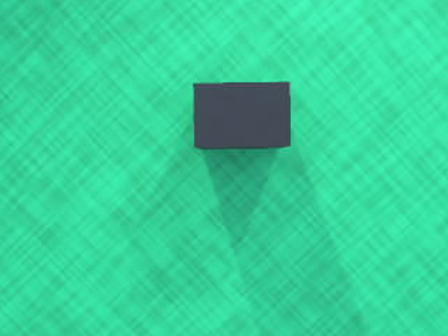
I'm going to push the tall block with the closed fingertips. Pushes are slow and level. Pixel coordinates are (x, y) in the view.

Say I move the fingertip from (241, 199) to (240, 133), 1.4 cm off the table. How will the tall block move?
It slides along with almost no turn.
